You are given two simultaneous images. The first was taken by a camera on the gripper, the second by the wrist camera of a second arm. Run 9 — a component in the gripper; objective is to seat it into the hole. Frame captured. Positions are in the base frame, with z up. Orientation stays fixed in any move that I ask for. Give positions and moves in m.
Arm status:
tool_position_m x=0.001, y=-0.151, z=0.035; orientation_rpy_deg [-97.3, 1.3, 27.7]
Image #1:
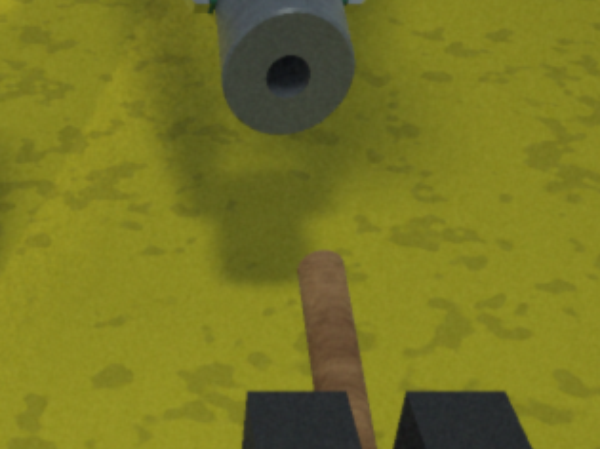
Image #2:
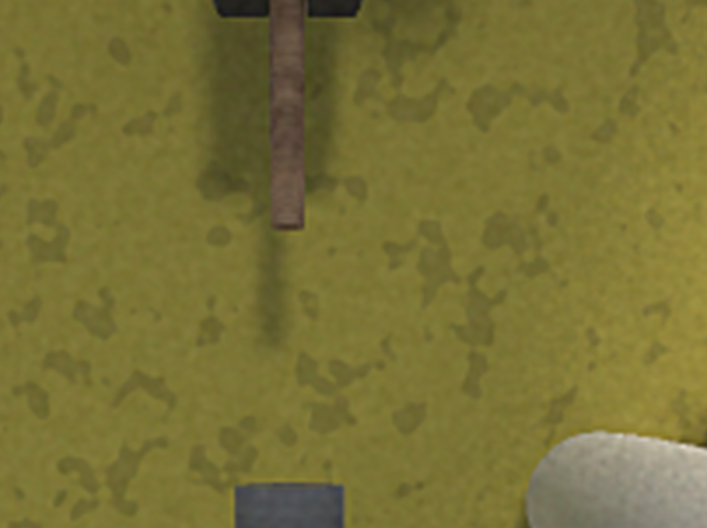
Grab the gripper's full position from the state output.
x=0.001, y=-0.151, z=0.035

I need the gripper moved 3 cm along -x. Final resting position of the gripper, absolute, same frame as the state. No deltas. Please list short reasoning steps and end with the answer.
Now at x=0.001, y=-0.151, z=0.035
Move by x=-0.030, y=0.000, z=0.000
x: 0.001 - 0.030 = -0.029
y: -0.151 + 0.000 = -0.151
z: 0.035 + 0.000 = 0.035
Answer: x=-0.029, y=-0.151, z=0.035

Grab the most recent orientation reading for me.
[-97.3, 1.3, 27.7]
